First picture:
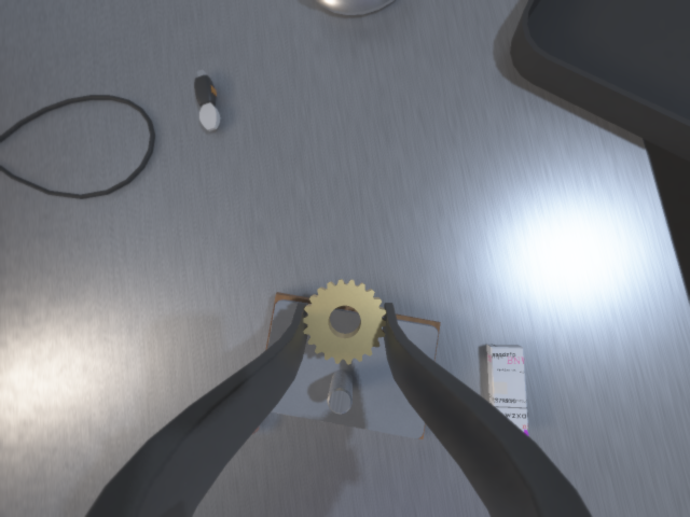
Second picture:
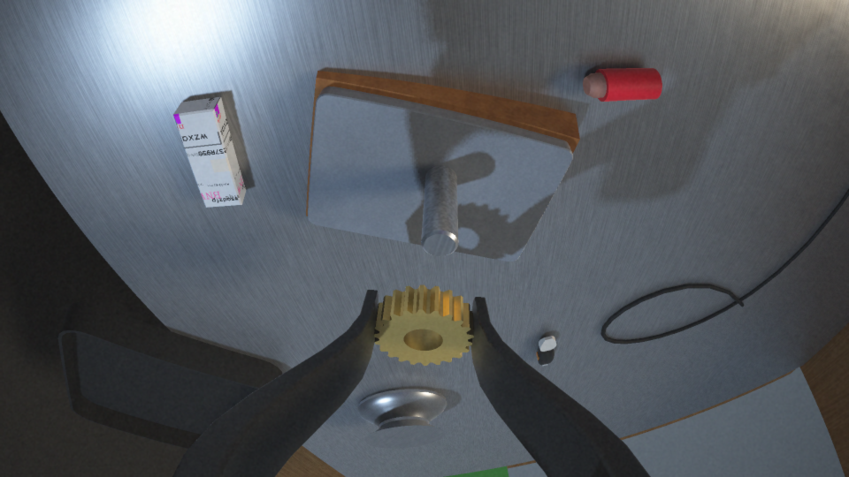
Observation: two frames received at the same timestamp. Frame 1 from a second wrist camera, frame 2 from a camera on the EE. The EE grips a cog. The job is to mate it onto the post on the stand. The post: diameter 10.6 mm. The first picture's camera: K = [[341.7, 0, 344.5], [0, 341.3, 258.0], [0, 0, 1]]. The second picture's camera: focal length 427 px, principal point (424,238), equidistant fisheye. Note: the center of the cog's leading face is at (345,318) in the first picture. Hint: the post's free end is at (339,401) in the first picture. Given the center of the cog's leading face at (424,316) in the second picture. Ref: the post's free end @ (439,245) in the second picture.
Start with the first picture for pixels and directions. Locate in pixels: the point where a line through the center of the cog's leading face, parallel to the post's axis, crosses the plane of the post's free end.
(345,318)
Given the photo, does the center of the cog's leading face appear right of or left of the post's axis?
right
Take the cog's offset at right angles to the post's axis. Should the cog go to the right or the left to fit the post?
It should go to the left.
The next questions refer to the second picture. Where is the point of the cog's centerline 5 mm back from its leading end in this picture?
(423,328)
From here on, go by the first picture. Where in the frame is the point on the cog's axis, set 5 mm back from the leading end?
(344,320)
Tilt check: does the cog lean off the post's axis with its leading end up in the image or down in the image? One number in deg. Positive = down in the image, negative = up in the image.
-2
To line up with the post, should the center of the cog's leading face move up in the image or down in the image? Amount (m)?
down, 0.0346 m
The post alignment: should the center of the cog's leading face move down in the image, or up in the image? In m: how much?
down, 0.0346 m
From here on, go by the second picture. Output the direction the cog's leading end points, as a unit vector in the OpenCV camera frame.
[0.04, -0.68, 0.73]
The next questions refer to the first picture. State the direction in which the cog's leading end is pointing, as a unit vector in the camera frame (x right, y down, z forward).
[0.02, 0.03, 1.00]
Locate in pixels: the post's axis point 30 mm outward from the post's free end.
(336,433)
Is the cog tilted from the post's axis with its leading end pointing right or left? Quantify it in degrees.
0°
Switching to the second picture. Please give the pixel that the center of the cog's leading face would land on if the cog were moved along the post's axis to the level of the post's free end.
(424,314)
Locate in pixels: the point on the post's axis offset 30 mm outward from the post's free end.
(437,335)
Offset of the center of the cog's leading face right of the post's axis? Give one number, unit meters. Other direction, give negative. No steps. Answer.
-0.0038
